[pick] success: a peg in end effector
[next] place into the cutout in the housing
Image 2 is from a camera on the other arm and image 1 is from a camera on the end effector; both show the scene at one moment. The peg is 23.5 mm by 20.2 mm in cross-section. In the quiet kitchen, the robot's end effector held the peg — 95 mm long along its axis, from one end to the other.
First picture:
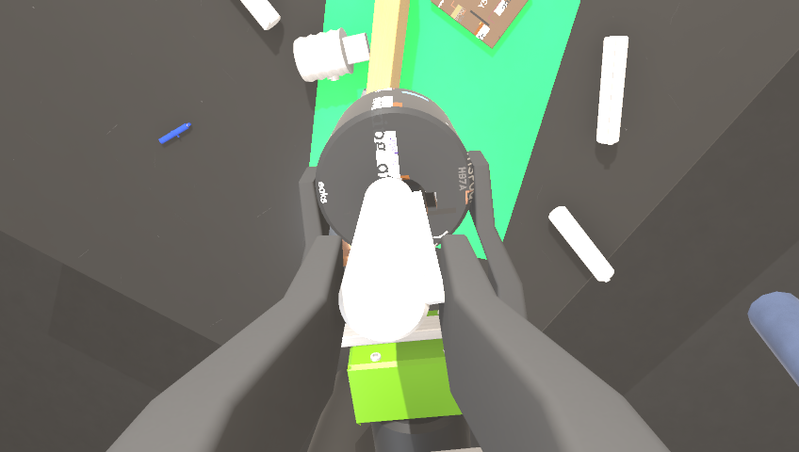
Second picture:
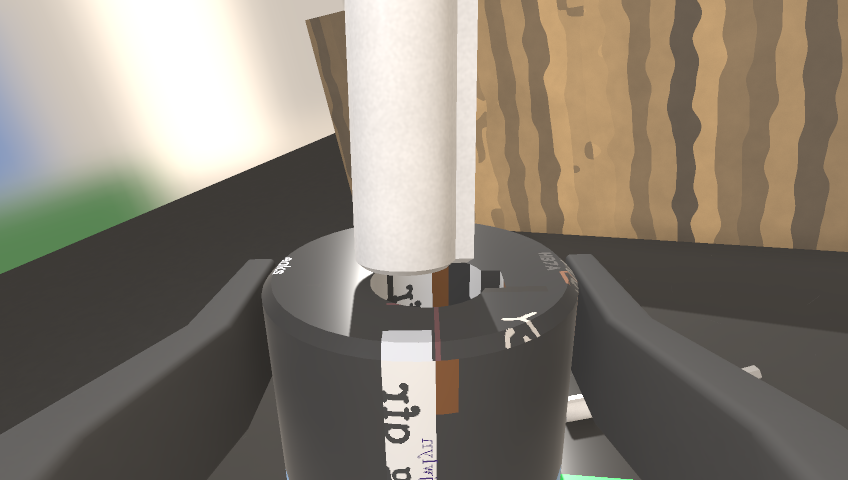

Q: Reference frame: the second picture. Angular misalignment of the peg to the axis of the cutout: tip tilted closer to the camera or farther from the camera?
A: Closer
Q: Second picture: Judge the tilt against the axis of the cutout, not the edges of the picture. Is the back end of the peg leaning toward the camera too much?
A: No
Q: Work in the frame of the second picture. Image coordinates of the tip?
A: (405, 262)
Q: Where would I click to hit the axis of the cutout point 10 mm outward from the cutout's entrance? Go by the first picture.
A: (401, 213)
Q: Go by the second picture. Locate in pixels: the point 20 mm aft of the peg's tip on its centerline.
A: (404, 162)
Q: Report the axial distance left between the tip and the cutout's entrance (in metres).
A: 0.0027
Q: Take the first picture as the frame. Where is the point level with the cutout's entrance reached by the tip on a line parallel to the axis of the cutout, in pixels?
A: (389, 199)
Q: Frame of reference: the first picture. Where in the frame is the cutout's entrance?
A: (400, 204)
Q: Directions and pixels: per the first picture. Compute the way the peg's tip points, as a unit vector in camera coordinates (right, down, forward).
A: [-0.01, -0.28, 0.96]
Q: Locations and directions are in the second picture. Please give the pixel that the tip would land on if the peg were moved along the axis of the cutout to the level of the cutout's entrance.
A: (406, 274)
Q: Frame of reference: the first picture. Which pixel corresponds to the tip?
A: (389, 201)
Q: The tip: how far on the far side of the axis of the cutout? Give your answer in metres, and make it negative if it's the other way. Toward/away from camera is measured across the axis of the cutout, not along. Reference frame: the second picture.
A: 0.0029
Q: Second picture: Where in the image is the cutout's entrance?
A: (428, 279)
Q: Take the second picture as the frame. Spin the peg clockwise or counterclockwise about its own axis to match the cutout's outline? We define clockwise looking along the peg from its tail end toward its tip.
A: Clockwise
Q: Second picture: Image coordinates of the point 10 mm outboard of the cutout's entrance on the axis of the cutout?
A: (427, 232)
